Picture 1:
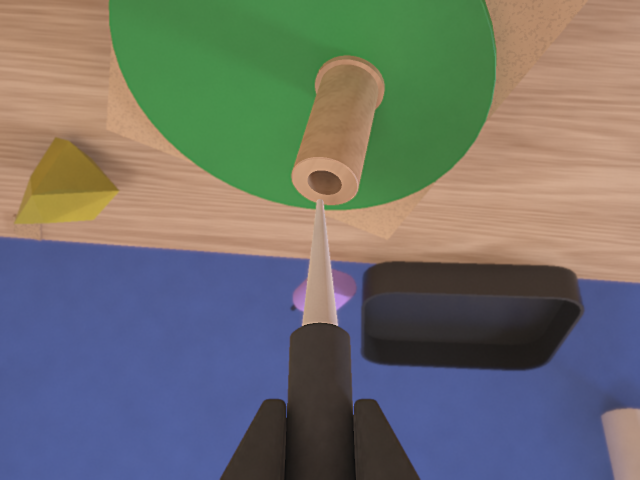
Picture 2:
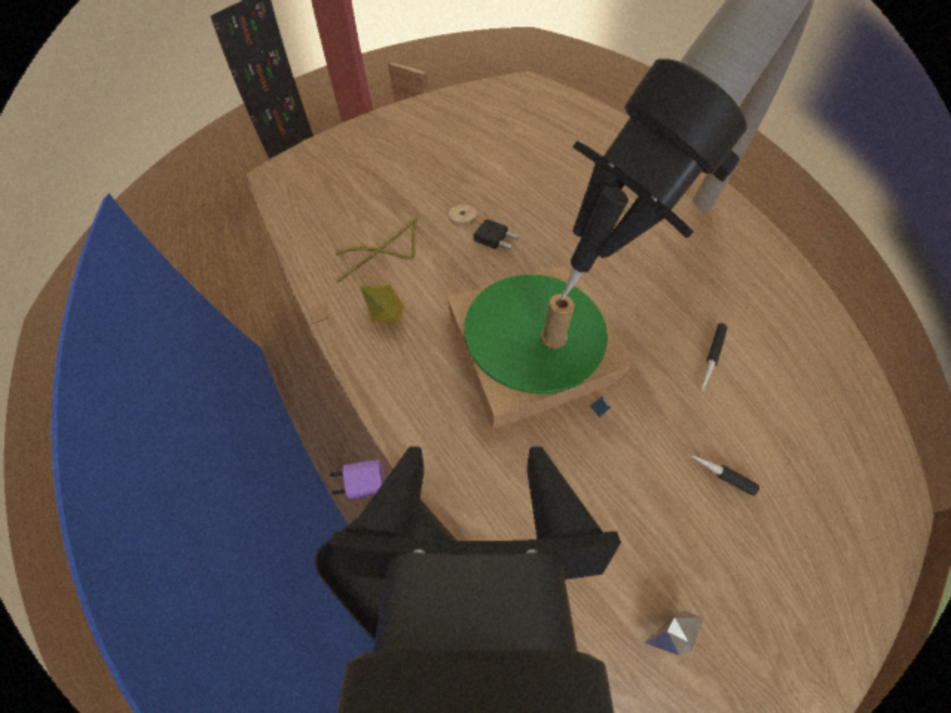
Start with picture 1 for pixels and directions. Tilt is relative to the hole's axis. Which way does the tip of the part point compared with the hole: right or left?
Left
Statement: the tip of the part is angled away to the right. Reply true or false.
false
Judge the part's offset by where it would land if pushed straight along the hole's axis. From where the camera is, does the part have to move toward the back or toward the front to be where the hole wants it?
front
